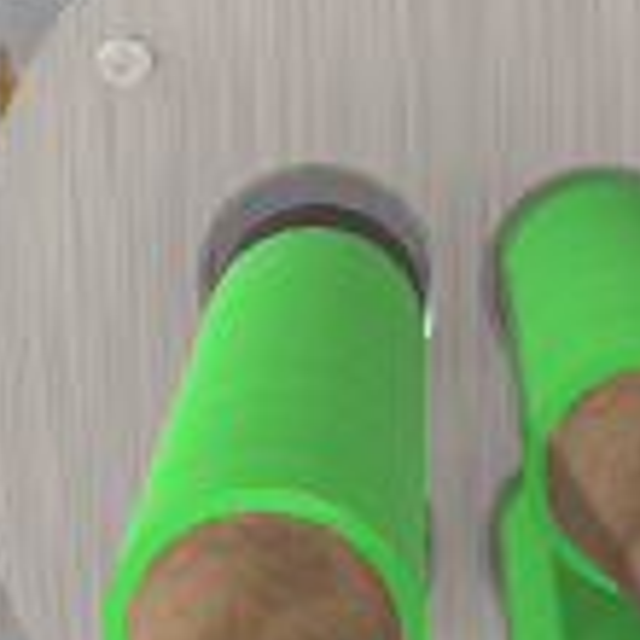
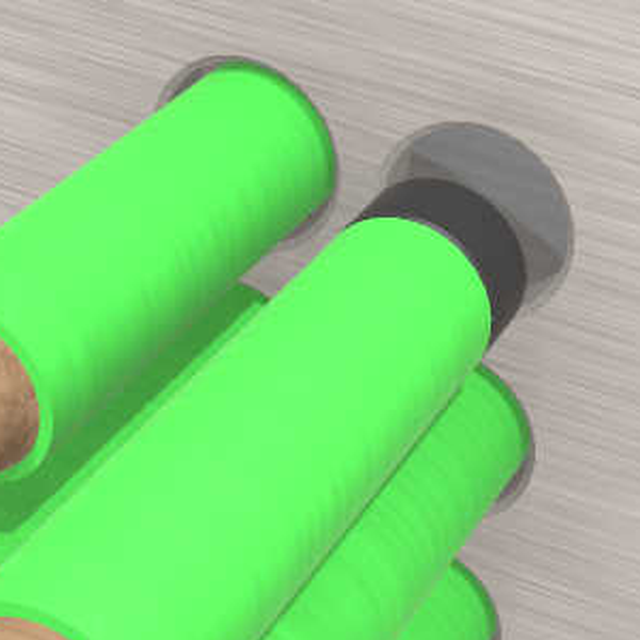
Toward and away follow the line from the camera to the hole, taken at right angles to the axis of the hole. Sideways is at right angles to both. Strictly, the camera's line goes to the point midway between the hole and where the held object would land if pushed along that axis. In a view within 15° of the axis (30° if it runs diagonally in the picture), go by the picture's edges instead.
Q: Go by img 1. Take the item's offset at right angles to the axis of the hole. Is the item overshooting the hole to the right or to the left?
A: right
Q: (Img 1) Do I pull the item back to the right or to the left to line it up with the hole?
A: left
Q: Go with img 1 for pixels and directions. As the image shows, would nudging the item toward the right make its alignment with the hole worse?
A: Yes
